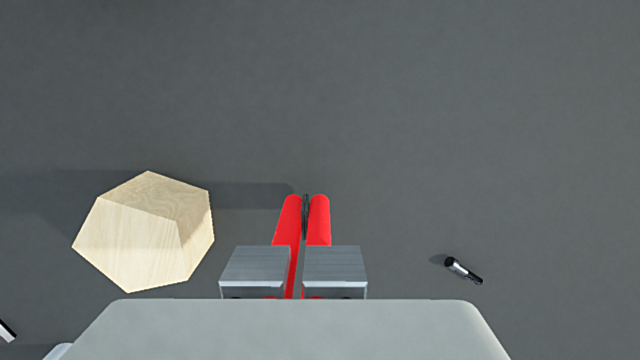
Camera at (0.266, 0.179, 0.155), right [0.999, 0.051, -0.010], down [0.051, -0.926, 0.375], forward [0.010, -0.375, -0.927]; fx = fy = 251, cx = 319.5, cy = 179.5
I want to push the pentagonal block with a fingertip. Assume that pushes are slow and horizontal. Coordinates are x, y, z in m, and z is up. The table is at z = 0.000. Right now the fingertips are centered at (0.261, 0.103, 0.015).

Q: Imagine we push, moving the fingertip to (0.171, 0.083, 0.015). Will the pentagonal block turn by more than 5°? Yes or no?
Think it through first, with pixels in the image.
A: The push goes from (307, 207) to (168, 227).
In the image, it goes mostly left.
The center of mass is at (154, 230). Projected to the push's height, it's at (159, 226).
The push's line passes through the center of mass.
Pushing left, through the center of mass, slides it with almost no turn.
Answer: No

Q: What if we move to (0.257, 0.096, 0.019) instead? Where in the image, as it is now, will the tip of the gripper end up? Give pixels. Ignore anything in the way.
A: (300, 219)
